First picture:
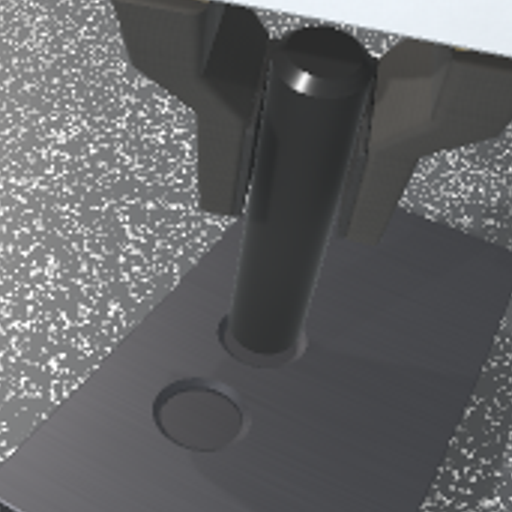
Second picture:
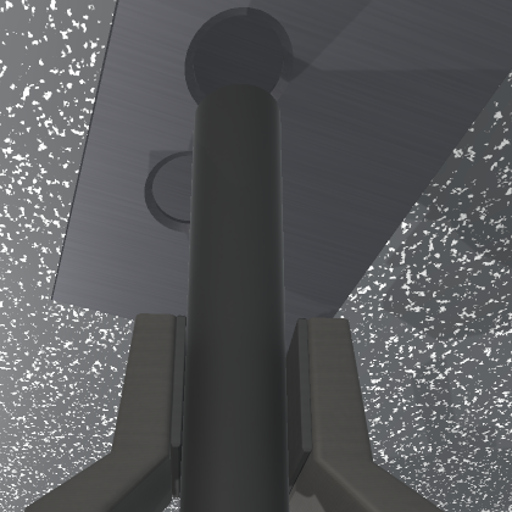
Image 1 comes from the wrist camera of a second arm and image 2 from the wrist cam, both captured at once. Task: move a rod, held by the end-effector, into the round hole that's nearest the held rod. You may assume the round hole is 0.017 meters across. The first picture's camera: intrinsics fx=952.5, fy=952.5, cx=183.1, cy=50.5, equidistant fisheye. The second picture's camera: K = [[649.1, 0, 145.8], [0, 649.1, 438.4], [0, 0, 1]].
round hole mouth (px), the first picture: (262, 336)
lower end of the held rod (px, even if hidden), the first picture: (264, 326)
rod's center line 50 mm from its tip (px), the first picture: (297, 181)
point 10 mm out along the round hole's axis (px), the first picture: (269, 303)
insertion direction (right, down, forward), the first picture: [-0.11, 0.88, 0.46]
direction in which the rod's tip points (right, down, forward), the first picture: [-0.05, 0.73, 0.68]
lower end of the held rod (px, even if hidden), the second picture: (236, 112)
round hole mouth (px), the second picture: (238, 67)
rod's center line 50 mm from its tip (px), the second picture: (235, 349)
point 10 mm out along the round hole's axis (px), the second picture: (239, 94)
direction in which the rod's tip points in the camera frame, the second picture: [0.05, -0.94, 0.34]
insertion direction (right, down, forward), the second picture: [0.06, -0.81, 0.59]
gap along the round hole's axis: 7.3 mm
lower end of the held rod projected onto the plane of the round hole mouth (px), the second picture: (236, 93)
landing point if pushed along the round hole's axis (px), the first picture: (259, 350)
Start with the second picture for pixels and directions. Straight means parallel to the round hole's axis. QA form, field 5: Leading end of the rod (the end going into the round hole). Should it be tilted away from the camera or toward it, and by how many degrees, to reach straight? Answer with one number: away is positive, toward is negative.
15.8°
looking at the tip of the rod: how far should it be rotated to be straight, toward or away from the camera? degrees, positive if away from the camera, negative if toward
+15.8°
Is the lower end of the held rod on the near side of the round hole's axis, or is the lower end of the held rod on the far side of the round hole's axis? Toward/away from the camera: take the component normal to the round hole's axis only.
far side
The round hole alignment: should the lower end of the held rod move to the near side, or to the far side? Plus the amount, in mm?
near side, 4.7 mm
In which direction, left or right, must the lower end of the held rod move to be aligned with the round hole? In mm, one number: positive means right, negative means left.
0.6
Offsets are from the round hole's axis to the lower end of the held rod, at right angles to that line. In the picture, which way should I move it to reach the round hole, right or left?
right
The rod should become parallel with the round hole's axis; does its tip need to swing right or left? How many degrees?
left, 2.0 degrees
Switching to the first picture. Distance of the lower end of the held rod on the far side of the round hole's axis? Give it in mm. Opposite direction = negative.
-4.7
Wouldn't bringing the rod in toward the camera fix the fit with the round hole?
No
